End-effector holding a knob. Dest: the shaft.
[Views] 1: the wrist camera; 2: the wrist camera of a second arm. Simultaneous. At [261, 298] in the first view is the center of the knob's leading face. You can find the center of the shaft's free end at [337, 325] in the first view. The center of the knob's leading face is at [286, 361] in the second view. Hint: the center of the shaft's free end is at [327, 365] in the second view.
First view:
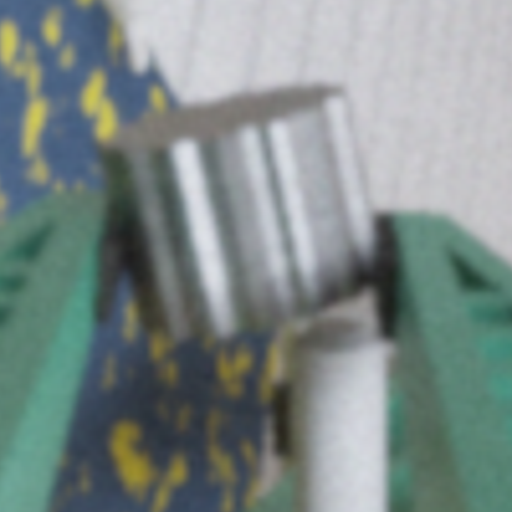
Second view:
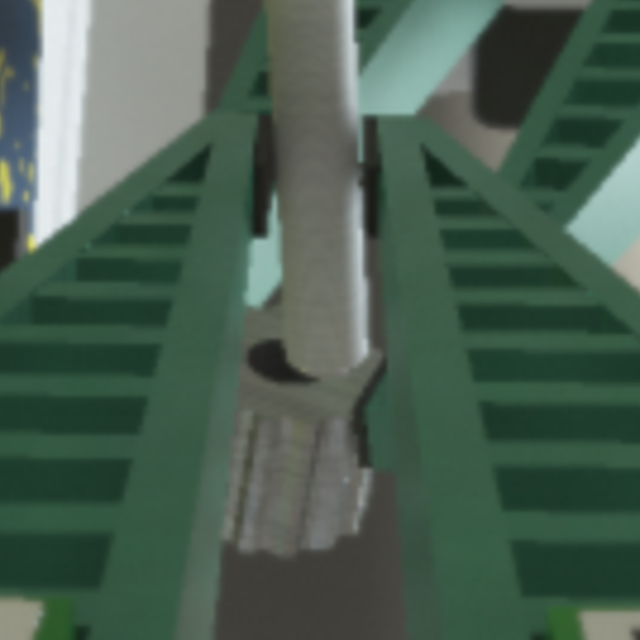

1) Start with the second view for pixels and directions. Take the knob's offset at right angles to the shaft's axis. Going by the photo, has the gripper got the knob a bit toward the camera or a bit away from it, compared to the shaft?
A bit away from the camera, 7 mm.
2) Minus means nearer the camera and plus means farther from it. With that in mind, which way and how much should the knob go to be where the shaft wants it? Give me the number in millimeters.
-7 mm
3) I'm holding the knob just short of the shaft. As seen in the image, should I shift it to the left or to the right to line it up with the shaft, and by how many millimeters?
To the right, 3 mm
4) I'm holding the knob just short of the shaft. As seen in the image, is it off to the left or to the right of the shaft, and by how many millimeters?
To the left, 3 mm
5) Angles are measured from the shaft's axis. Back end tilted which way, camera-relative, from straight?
Away from the camera.
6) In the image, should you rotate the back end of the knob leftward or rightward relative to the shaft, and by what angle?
Rightward, 11.0°
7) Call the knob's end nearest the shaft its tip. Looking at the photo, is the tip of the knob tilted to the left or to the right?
To the right.
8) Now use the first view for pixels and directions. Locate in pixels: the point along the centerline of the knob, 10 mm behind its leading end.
[229, 159]
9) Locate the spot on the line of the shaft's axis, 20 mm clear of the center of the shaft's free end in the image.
[336, 45]
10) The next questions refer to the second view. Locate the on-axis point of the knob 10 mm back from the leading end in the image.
[269, 460]
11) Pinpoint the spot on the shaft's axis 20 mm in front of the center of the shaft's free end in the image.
[337, 577]
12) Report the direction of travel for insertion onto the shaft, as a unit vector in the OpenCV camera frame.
[-0.05, -0.91, -0.40]
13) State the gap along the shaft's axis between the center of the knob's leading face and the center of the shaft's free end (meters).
0.003
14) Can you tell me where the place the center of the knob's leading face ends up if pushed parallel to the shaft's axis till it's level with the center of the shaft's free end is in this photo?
[284, 327]
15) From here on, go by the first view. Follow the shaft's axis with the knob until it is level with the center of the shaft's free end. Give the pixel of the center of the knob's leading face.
[261, 344]
